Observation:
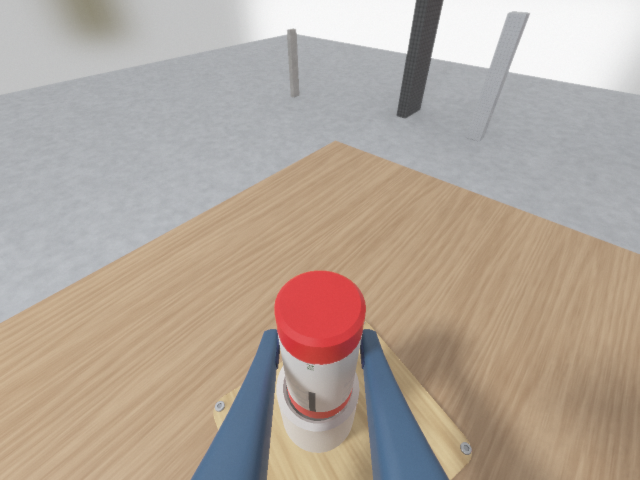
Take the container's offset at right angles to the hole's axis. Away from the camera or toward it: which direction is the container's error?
Toward the camera.
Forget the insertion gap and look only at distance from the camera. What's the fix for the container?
Move it away from the camera.
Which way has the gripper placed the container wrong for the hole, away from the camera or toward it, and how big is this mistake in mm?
Toward the camera, 3.1 mm.
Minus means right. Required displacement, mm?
1.0 mm
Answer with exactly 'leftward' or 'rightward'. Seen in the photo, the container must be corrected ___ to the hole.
leftward
